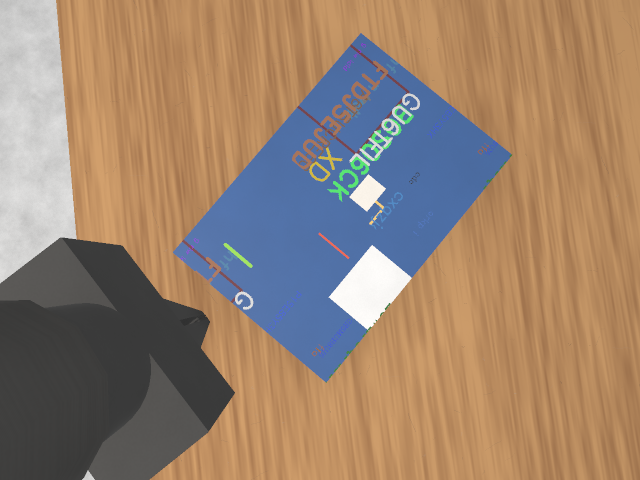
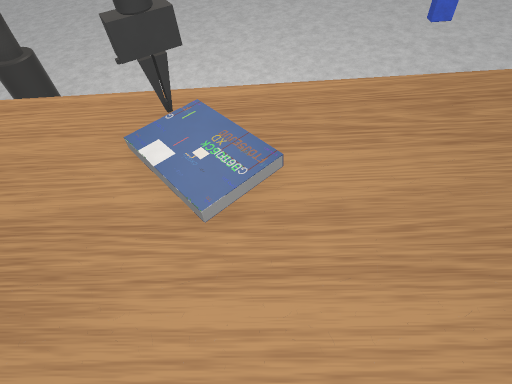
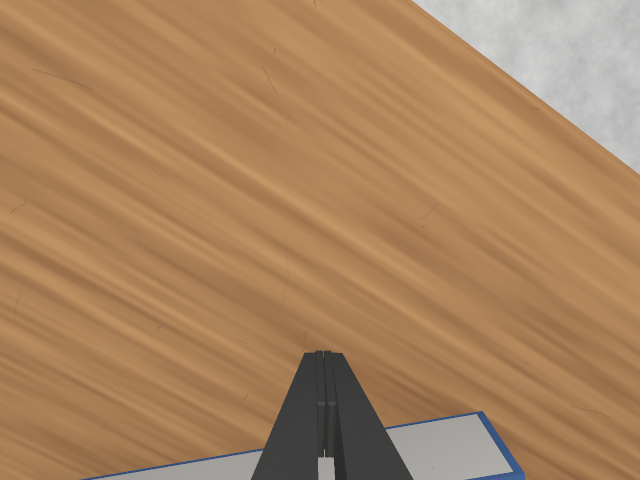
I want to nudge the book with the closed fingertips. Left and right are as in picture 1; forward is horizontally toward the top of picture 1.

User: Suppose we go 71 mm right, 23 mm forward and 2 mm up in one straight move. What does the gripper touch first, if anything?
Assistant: The book
